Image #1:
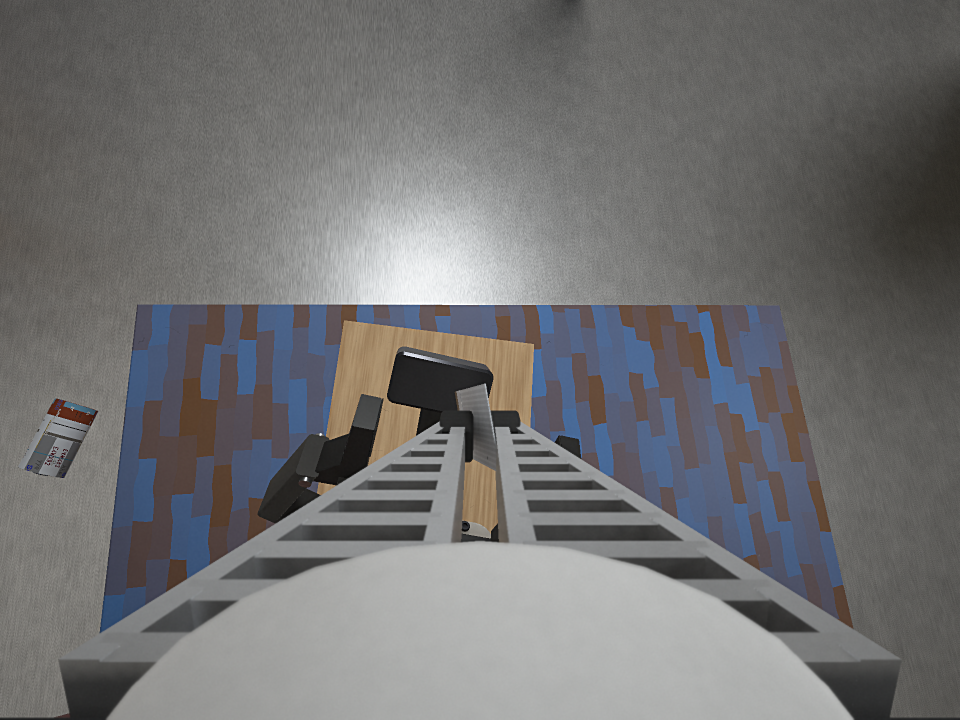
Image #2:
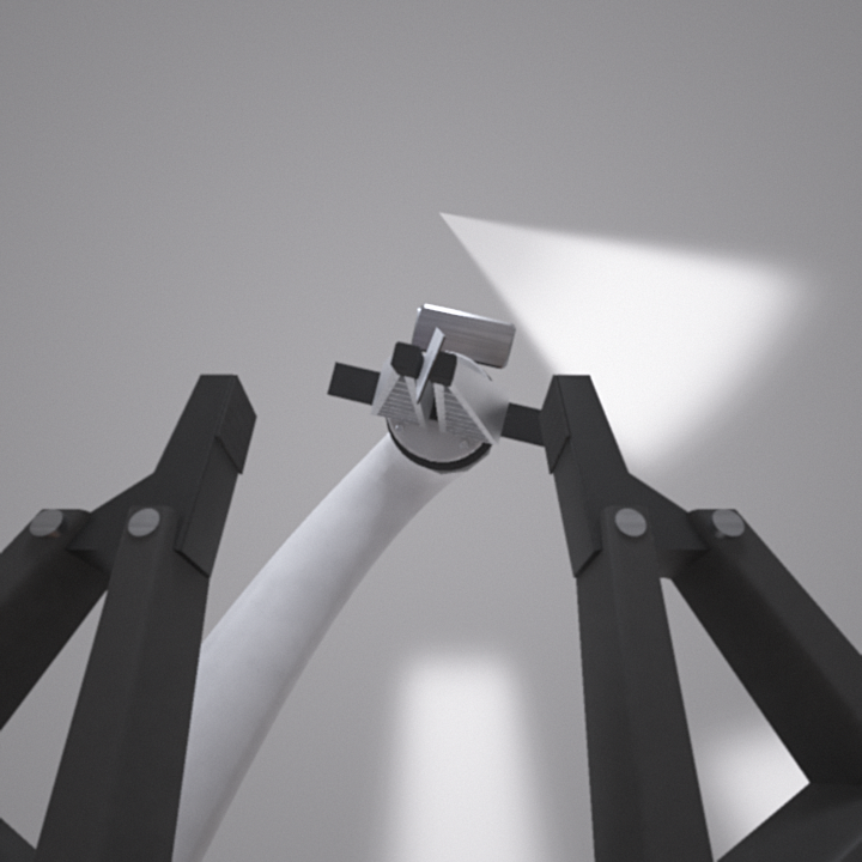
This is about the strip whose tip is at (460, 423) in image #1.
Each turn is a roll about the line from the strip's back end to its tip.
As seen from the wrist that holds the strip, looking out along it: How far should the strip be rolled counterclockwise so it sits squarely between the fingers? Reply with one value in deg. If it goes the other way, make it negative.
-10
